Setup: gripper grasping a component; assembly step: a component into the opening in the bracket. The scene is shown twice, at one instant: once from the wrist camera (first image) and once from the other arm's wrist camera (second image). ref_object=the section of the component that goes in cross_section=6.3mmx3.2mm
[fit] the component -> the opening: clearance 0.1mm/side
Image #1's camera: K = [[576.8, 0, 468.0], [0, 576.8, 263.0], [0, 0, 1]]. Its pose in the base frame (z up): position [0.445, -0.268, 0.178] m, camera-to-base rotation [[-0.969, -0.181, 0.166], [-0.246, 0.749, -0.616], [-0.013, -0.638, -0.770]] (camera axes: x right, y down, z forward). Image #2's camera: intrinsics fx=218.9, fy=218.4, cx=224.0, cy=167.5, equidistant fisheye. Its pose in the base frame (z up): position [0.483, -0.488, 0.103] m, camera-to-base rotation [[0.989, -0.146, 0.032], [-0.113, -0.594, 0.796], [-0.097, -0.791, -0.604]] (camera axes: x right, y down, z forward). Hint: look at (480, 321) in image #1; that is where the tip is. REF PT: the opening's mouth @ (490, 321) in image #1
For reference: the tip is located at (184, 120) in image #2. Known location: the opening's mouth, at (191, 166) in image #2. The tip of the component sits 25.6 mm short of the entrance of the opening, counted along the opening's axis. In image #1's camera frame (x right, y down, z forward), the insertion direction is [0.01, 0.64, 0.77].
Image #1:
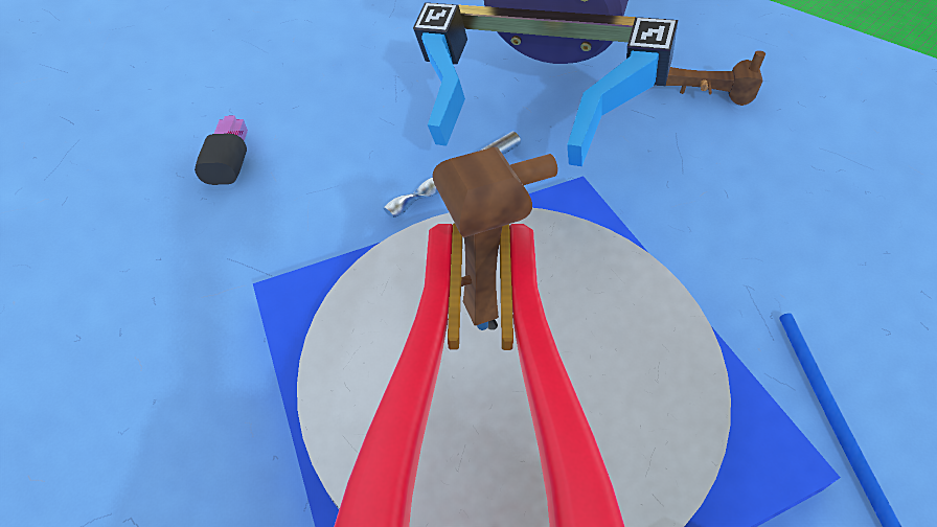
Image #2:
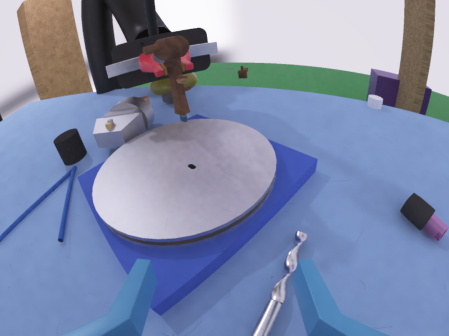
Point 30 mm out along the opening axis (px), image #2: (182, 125)
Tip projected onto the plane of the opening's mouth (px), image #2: (190, 152)
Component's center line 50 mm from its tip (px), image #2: (170, 45)
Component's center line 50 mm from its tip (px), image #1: (481, 187)
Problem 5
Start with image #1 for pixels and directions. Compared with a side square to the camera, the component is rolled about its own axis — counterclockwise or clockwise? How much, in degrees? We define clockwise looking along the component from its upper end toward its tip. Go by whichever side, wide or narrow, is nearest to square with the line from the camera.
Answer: Counterclockwise, 23°
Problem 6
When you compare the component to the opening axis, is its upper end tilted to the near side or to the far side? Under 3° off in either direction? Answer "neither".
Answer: neither
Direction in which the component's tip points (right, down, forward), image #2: [0.10, 0.79, 0.60]
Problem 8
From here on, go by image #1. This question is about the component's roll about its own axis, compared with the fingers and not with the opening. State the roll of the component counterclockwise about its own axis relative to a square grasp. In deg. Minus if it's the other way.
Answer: 23
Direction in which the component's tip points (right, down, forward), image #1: [0.01, 0.64, 0.77]
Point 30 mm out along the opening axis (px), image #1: (491, 263)
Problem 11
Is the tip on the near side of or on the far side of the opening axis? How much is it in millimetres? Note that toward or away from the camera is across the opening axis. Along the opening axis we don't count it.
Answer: Near side, 17.2 mm
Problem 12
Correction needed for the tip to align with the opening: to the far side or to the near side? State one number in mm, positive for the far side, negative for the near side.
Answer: 17.2
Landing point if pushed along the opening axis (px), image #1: (480, 367)
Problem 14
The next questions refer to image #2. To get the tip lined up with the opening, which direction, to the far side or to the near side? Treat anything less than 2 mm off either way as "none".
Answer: Near side
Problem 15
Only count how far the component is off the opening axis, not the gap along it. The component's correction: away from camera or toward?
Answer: Toward the camera.
